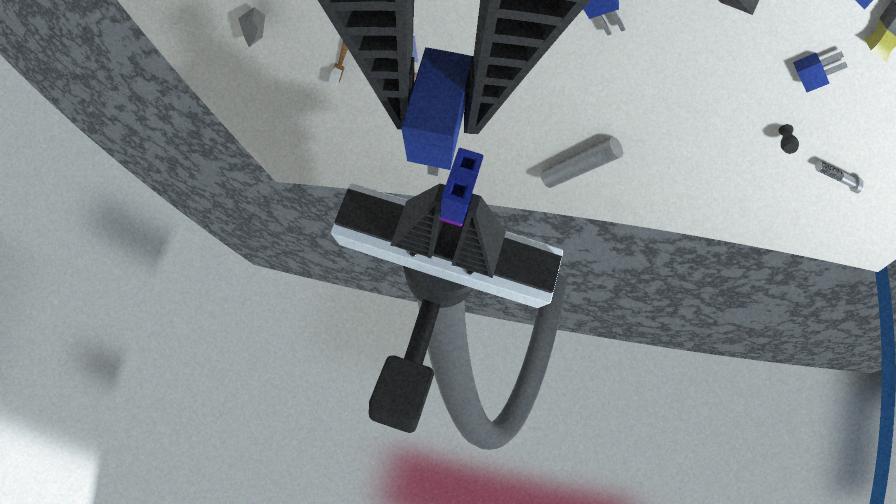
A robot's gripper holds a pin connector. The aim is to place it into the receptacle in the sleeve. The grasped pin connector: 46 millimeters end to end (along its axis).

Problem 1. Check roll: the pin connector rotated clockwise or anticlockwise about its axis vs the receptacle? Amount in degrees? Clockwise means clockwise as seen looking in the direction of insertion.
5° anticlockwise
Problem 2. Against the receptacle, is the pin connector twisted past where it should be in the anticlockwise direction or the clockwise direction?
anticlockwise
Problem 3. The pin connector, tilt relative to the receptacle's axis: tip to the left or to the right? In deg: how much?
1° right
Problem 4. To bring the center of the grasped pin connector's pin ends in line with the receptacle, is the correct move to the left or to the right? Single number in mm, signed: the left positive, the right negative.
-10
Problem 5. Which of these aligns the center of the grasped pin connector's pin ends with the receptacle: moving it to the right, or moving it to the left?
Right
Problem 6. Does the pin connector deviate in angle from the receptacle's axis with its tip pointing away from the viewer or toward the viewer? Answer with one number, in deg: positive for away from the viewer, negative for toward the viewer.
6
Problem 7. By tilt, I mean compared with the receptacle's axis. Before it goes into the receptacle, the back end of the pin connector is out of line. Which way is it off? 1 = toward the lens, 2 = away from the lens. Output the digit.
1
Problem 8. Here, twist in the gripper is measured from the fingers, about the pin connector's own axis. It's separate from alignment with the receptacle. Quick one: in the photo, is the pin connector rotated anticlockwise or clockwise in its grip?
It's rotated clockwise in its grip.
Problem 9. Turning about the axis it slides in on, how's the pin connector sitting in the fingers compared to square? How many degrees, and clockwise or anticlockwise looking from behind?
10 degrees clockwise
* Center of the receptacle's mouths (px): [463, 175]
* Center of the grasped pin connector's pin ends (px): [437, 154]
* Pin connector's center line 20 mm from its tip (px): [438, 131]
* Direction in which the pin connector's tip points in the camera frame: [-0.03, 0.14, 0.99]
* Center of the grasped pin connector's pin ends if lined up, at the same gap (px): [466, 162]
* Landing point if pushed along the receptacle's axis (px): [436, 168]
